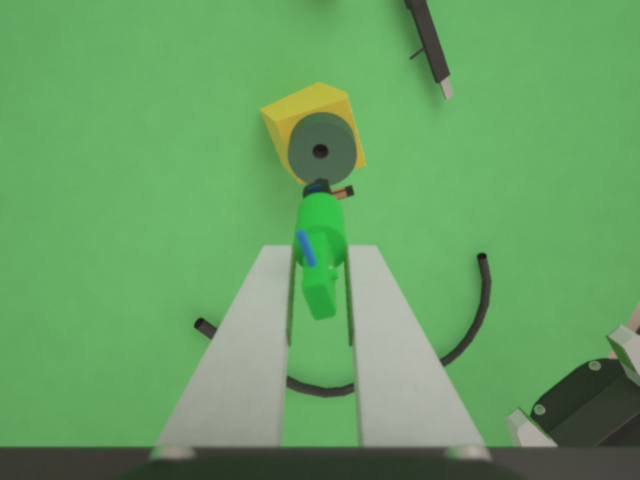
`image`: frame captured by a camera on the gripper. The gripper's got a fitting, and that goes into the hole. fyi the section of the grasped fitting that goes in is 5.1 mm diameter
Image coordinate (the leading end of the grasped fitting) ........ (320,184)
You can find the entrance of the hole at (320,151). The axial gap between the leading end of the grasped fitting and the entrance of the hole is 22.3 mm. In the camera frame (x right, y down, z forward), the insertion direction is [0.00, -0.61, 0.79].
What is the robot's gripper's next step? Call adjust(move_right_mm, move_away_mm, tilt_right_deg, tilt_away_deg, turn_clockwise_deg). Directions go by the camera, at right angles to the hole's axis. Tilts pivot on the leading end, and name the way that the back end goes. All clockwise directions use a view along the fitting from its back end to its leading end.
adjust(-0.1, -1.3, 0, 9, 0)

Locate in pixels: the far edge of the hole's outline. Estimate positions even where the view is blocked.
(320,158)

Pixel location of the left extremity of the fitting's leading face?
(314,184)

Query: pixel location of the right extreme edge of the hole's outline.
(328,151)

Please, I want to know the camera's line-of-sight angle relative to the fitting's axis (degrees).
21

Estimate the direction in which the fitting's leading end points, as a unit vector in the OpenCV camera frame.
[0.01, -0.49, 0.87]

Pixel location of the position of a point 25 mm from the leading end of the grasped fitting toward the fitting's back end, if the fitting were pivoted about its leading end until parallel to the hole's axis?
(320,228)

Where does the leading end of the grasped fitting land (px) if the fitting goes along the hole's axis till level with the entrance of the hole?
(320,154)
